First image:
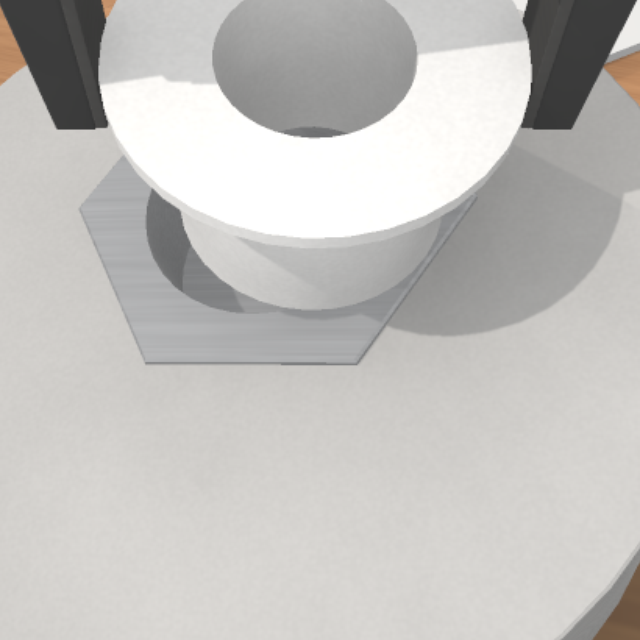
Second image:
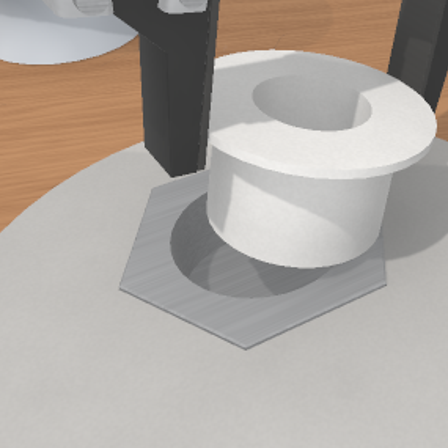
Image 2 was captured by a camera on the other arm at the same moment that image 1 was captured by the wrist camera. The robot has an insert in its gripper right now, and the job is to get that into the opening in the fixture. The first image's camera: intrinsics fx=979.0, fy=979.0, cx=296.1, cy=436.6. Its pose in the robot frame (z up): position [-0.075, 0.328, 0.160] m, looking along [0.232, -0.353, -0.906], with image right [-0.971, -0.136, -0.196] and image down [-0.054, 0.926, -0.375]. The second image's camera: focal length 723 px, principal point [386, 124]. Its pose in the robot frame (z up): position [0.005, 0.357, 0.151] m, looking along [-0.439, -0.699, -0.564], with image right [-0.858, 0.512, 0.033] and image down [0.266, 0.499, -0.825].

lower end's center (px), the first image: [311, 194]
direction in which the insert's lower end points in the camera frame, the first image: [0.00, 0.38, 0.92]
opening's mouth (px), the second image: [260, 231]
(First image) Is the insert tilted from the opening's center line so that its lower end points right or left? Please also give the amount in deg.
11° left
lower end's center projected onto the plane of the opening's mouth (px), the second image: [296, 224]
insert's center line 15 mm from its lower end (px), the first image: [313, 124]
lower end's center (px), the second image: [295, 211]
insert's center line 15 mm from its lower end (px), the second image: [304, 153]
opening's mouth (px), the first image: [268, 200]
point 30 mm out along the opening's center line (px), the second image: [251, 118]
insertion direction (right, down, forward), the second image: [-0.03, 0.82, 0.56]
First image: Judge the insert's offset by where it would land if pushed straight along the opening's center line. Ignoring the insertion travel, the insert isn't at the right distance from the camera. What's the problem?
It's too close to the camera.
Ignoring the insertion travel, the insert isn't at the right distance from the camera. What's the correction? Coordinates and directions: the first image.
Move it farther from the camera.
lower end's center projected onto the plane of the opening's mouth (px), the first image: [316, 210]
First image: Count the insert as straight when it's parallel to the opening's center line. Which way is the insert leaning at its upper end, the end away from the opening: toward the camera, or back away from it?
Toward the camera
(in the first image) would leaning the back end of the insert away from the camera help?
yes
